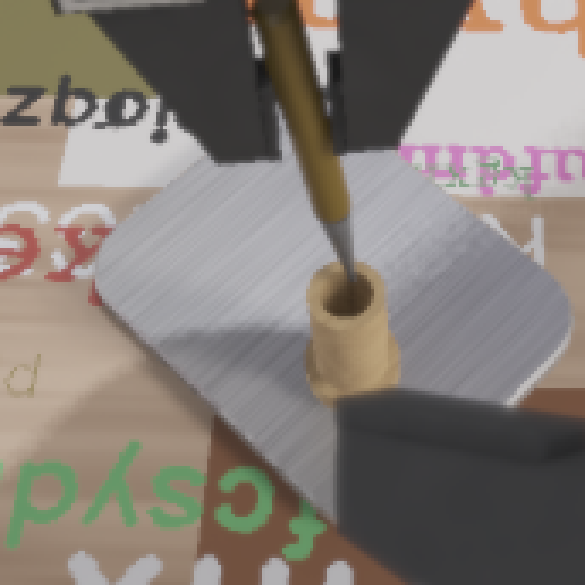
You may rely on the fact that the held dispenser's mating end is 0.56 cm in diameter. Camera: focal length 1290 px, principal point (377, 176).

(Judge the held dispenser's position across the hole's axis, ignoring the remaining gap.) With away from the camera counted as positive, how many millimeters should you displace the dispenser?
-2.5 mm
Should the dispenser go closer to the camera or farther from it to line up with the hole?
Closer
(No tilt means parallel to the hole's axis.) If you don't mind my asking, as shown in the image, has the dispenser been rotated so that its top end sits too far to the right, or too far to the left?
Its top end sits 6° too far to the left.
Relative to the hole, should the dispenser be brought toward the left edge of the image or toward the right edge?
It should be brought toward the left edge.
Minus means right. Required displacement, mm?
1.3 mm
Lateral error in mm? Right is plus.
1.3 mm
